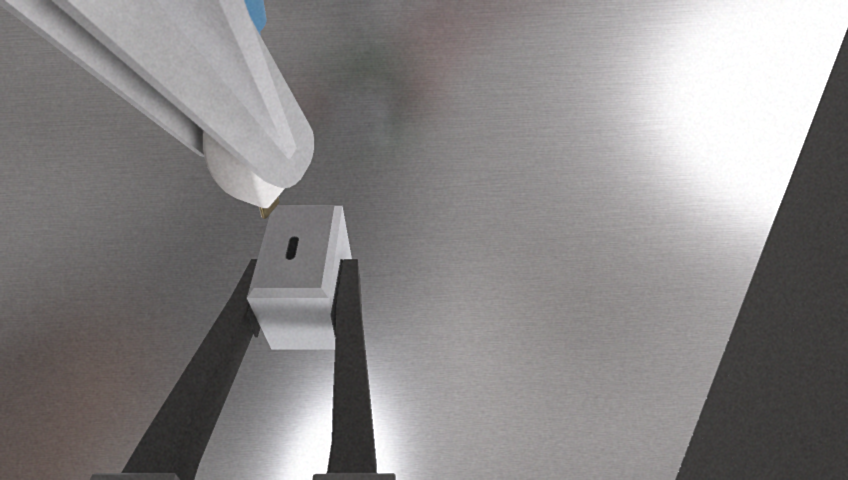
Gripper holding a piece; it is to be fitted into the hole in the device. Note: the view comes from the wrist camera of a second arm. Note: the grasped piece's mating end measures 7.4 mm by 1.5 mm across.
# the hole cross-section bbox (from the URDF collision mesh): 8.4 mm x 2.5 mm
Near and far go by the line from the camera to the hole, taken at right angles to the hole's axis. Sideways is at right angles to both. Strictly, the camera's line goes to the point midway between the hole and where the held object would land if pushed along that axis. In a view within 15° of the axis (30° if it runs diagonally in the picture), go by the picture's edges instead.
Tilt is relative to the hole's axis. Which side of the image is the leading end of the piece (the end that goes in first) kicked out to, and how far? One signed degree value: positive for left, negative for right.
5°

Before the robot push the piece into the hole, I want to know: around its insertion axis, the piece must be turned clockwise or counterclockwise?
Counterclockwise

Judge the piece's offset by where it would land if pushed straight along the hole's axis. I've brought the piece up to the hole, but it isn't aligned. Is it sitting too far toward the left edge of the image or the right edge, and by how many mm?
The left edge, 2 mm

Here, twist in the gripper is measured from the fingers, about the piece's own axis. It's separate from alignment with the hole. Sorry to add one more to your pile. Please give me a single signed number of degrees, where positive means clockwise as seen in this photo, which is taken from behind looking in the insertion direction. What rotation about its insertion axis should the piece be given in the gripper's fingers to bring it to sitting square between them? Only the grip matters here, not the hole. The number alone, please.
7

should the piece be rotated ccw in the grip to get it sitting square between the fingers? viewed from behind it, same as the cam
no

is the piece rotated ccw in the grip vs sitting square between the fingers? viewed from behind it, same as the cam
yes
